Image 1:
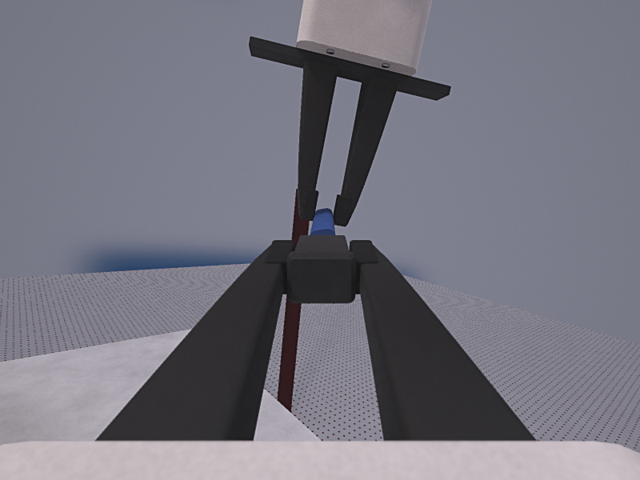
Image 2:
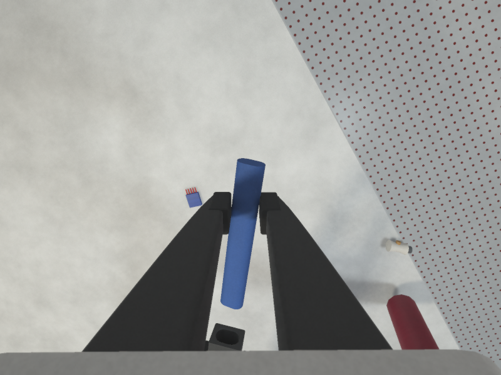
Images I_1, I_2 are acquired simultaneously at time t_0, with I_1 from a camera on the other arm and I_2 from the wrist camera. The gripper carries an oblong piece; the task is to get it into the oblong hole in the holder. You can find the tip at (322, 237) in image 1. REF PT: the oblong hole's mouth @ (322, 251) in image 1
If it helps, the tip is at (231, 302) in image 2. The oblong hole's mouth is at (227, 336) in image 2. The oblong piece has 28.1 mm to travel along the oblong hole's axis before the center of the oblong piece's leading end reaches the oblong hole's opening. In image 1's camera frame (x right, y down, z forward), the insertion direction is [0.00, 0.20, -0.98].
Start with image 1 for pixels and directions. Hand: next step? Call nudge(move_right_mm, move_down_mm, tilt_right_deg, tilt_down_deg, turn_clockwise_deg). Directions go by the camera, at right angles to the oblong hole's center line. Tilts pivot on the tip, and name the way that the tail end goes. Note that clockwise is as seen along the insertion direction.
nudge(0.3, 0.3, 0, 0, -8)
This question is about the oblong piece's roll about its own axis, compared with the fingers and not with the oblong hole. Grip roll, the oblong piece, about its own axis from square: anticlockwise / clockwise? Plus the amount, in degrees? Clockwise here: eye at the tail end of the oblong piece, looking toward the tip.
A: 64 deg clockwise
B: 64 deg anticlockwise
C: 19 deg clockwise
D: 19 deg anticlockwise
C
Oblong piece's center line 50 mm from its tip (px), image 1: (323, 221)
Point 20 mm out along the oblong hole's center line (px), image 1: (322, 241)
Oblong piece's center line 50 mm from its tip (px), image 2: (242, 228)
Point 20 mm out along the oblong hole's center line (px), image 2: (230, 312)
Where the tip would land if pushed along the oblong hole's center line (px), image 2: (227, 336)
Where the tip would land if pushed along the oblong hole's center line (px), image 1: (321, 250)
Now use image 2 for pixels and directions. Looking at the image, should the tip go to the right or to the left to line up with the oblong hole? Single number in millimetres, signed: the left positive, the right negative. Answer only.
0
